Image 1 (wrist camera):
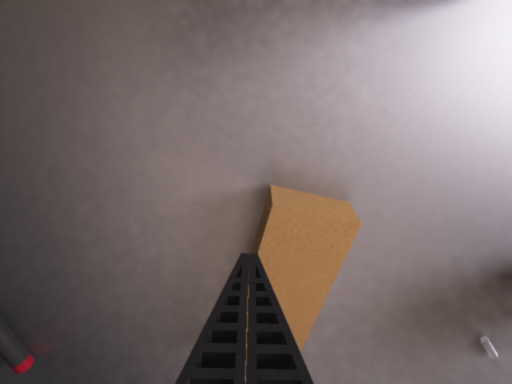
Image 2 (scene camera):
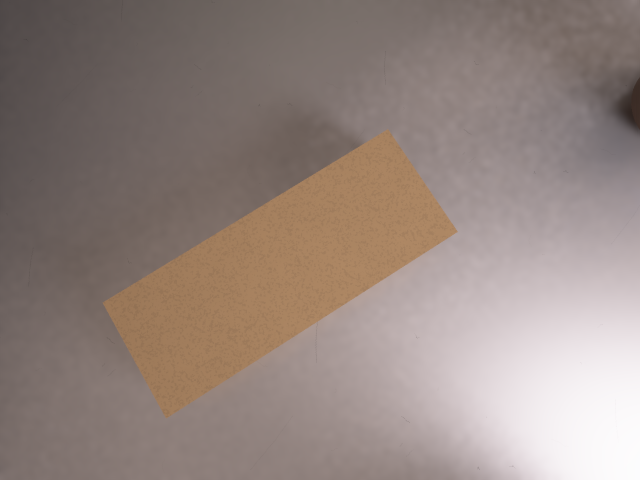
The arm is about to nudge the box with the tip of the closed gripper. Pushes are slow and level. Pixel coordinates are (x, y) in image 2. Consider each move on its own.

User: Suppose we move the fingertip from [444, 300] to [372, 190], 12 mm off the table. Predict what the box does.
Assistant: It slides, and turns counterclockwise by about 25° (seen from above).

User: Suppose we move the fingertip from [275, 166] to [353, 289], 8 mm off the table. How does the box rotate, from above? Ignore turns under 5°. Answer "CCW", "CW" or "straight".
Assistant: CW

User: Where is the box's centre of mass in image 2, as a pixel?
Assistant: [285, 268]

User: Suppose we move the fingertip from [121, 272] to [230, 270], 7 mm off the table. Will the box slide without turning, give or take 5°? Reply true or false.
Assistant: false

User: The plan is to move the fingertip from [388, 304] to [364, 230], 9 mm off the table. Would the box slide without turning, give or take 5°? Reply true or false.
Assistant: false

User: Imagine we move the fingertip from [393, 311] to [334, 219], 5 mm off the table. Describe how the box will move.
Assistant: It slides, and turns counterclockwise by about 30° (seen from above).

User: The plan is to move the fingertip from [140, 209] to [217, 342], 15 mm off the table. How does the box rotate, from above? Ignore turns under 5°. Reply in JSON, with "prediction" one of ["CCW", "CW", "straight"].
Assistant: {"prediction": "CCW"}

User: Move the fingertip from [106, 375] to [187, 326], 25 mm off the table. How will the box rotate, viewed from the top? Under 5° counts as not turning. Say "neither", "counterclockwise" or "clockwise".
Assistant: neither

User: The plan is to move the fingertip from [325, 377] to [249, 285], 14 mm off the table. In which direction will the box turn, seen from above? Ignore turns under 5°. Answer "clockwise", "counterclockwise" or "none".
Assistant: clockwise
